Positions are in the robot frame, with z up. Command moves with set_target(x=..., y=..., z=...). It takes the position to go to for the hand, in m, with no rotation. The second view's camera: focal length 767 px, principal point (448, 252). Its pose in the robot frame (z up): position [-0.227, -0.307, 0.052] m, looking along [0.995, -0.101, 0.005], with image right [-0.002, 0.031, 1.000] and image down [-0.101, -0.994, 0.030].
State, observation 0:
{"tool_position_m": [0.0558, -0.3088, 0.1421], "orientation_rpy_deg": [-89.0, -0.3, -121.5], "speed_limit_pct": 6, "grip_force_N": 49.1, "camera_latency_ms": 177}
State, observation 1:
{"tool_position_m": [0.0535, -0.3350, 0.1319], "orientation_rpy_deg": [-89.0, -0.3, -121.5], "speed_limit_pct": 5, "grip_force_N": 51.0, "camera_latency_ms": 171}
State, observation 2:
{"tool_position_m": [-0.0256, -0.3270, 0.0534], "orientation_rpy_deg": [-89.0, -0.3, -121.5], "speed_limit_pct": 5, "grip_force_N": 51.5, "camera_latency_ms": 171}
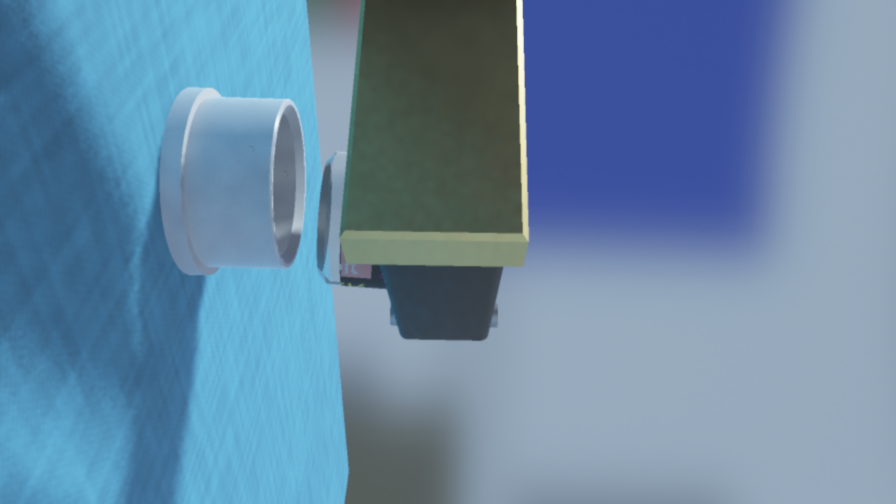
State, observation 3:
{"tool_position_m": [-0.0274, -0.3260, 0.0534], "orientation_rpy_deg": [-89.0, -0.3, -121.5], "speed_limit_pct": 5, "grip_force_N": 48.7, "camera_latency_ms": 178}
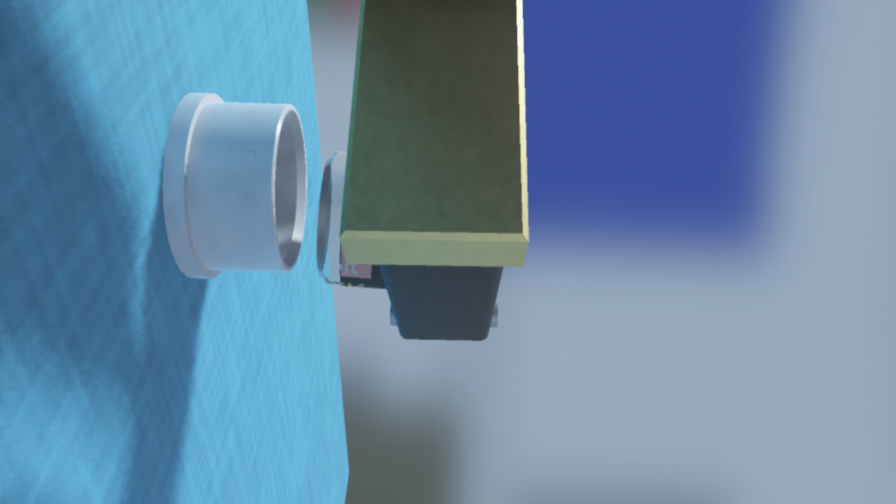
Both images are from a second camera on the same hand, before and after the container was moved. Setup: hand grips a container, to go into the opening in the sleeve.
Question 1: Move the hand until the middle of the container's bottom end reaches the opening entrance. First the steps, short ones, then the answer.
Now at [-0.0274, -0.3260, 0.0534]
Move by [-0.0019, 0.0068, -0.0077]
x: -0.0274 - 0.0019 = -0.0293
y: -0.3260 + 0.0068 = -0.3192
z: 0.0534 - 0.0077 = 0.0457
=> set_target(x=-0.0293, y=-0.3192, z=0.0457)

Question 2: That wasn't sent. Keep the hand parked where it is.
set_target(x=-0.0274, y=-0.3260, z=0.0534)

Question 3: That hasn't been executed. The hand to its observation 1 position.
set_target(x=0.0535, y=-0.3350, z=0.1319)
